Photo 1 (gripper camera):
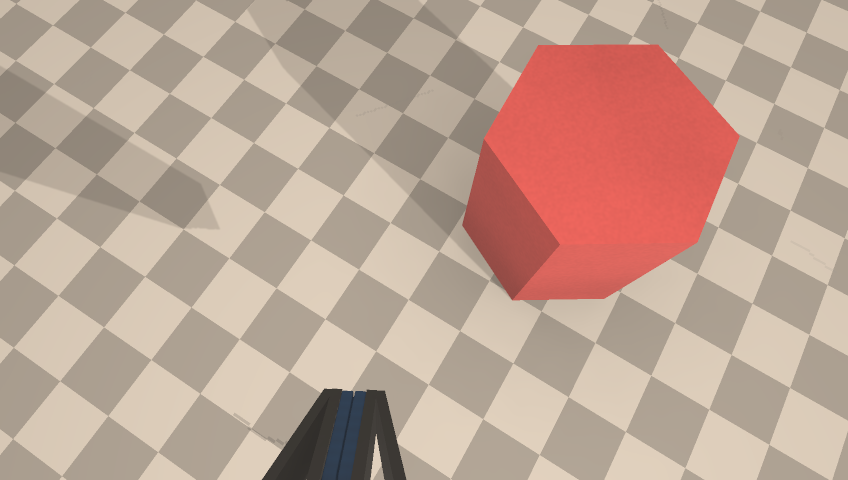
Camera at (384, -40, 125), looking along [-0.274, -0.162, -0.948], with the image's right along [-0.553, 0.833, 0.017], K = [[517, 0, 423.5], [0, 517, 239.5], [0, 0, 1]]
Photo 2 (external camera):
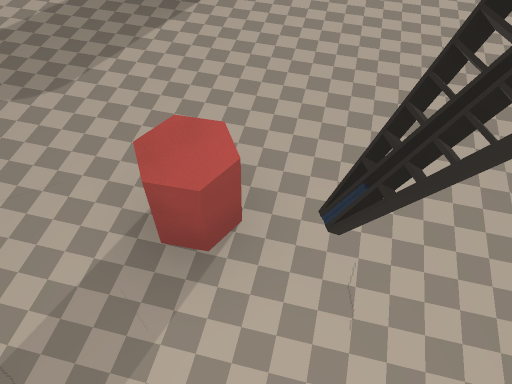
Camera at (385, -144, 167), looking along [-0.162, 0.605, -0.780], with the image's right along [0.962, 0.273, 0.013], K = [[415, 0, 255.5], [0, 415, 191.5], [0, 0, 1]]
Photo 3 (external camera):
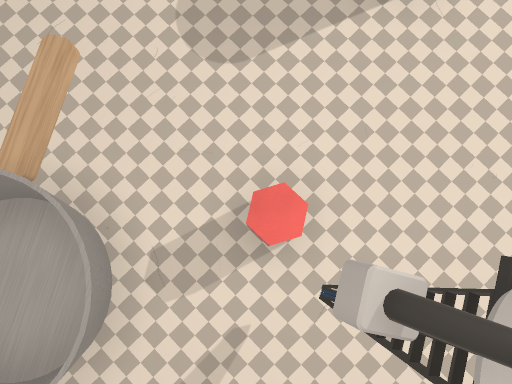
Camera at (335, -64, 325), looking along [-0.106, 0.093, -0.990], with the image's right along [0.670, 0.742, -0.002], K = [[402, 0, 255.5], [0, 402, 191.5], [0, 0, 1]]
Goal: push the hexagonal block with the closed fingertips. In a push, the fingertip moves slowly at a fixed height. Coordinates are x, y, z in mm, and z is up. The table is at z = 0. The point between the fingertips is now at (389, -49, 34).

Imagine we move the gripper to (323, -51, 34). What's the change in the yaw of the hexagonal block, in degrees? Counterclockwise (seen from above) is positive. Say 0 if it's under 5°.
-26

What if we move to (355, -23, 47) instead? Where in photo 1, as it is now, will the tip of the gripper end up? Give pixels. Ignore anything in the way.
(610, 310)

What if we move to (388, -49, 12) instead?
(368, 405)
